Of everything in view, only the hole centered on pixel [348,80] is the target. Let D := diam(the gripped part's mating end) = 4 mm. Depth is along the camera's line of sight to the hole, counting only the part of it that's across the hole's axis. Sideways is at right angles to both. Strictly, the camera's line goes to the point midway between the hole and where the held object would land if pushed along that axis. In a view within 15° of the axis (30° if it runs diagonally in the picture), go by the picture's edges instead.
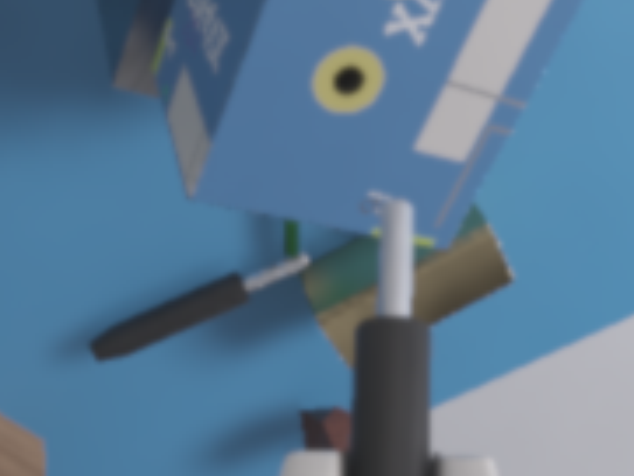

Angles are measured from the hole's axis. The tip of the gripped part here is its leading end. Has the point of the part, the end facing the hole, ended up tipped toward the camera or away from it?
Toward the camera
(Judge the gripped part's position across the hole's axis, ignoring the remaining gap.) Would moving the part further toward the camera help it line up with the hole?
Yes
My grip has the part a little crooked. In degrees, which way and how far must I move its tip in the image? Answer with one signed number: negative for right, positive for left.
25°
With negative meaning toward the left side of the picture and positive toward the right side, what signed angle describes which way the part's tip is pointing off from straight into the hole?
+25°
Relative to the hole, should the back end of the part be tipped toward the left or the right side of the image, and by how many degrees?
Toward the right side, 25 degrees
